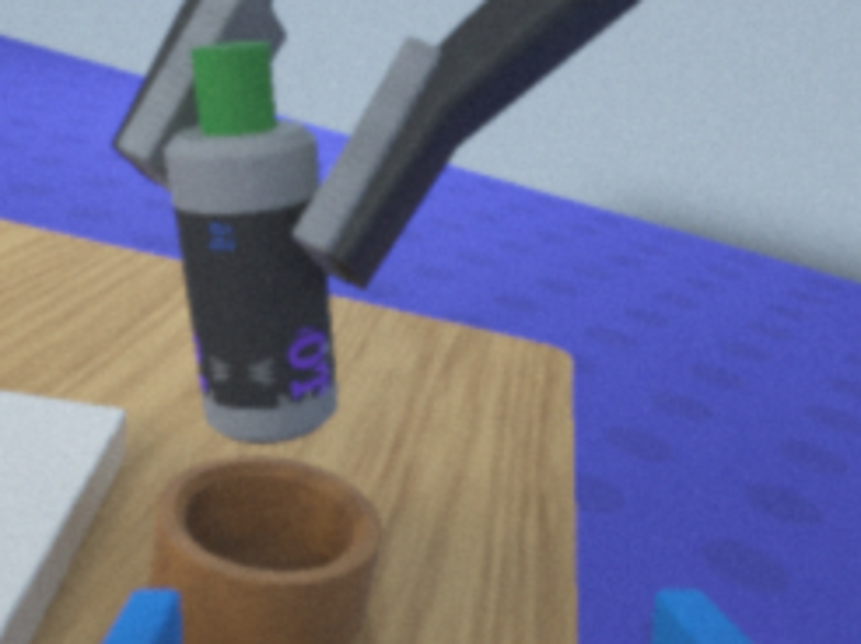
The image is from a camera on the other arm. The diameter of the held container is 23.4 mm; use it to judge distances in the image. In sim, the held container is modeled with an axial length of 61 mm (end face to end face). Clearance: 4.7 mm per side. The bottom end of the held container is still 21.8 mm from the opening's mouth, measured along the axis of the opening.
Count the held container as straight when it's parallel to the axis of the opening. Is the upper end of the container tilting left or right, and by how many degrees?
Left, 13 degrees
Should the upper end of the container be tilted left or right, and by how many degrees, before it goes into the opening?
Right, 13 degrees
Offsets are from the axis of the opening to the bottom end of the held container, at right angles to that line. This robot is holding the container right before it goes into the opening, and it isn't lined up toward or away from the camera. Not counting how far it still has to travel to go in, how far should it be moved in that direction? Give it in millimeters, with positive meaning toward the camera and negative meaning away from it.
-4 mm
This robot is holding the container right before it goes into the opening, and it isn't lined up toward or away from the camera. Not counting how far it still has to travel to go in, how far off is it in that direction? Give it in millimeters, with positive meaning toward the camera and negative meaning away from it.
+4 mm
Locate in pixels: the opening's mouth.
(271, 511)
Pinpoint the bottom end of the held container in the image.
(273, 418)
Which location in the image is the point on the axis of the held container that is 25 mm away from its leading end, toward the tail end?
(257, 282)
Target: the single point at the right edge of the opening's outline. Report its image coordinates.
(356, 523)
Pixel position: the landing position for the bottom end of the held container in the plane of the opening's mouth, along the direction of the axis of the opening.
(258, 521)
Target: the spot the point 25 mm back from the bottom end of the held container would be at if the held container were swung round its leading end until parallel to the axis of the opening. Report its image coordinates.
(291, 283)
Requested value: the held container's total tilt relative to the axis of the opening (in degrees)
13
